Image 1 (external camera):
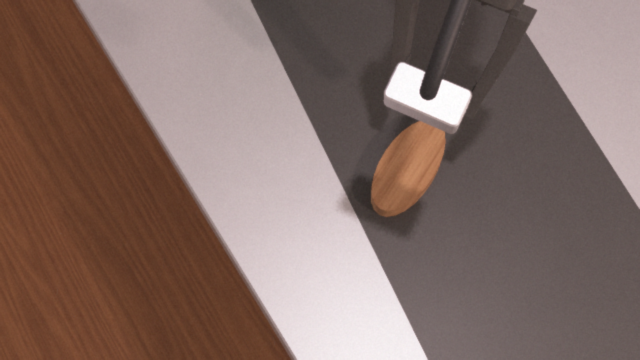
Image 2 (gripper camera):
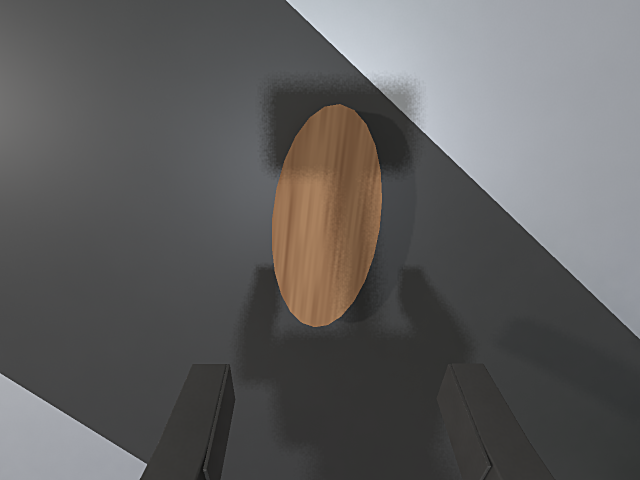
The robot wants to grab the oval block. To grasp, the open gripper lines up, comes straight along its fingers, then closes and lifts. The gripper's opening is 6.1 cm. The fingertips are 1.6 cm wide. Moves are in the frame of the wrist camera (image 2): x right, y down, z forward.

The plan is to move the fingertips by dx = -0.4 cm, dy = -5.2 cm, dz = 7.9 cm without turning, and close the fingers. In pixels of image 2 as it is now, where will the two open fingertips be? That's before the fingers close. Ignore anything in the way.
(262, 218) and (382, 220)

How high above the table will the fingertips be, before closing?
0.5 cm

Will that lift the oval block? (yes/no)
yes
